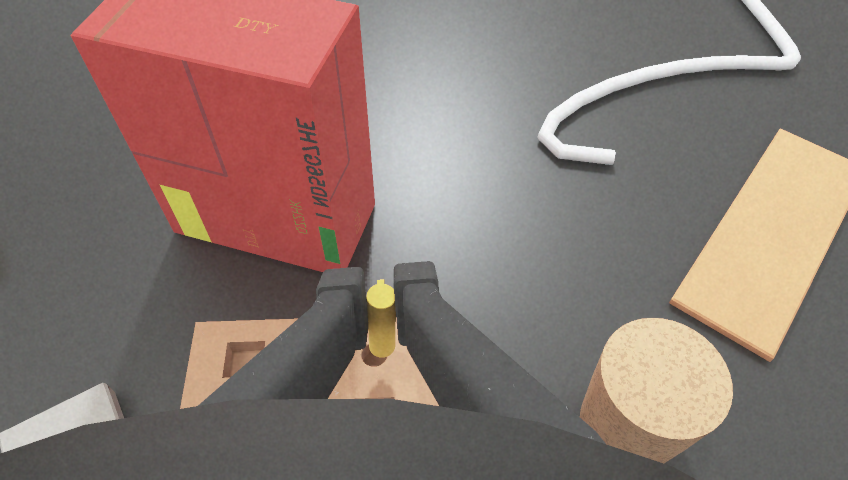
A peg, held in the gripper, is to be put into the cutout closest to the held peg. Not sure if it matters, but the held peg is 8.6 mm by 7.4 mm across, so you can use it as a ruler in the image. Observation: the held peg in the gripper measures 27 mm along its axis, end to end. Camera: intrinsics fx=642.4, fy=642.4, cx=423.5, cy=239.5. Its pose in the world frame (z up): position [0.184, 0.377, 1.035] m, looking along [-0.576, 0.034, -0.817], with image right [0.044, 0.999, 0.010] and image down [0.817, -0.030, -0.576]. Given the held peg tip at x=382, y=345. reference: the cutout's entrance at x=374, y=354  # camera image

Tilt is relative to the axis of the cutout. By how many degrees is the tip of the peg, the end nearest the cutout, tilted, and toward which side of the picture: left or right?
2° to the left

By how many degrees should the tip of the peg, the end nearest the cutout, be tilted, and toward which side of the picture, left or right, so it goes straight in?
2° to the right

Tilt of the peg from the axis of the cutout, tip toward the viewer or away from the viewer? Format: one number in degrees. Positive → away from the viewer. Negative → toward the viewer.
-1

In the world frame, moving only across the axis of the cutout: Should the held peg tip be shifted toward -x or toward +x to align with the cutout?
-x

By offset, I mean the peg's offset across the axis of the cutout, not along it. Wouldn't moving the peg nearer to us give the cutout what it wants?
No

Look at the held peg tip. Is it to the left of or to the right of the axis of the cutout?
right

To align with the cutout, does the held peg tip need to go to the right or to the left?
left

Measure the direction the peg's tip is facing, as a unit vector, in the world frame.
[0.03, -0.04, -1.00]

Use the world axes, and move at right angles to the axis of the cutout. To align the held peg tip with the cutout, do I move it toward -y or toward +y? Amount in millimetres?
2.8 mm -y

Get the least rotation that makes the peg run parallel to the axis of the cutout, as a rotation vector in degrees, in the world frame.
[2, 1, 0]

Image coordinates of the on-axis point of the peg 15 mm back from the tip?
x=381, y=319

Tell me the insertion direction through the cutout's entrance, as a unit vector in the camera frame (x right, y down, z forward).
[-0.01, 0.58, 0.82]

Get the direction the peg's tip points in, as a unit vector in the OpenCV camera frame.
[-0.04, 0.60, 0.80]

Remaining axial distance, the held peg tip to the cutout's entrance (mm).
10.7 mm

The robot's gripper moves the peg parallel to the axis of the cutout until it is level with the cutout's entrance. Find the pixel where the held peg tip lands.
x=383, y=361

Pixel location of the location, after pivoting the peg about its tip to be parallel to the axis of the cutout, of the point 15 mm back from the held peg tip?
x=379, y=320

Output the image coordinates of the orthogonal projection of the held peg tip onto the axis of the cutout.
x=372, y=338
